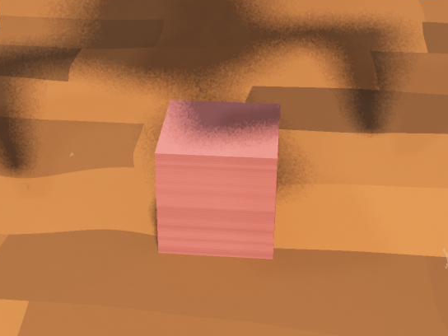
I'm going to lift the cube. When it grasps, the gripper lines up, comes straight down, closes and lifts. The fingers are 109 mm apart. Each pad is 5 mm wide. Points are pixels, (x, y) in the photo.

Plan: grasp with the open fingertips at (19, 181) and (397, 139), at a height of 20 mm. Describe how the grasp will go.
It's held firmly, and lifts cleanly.
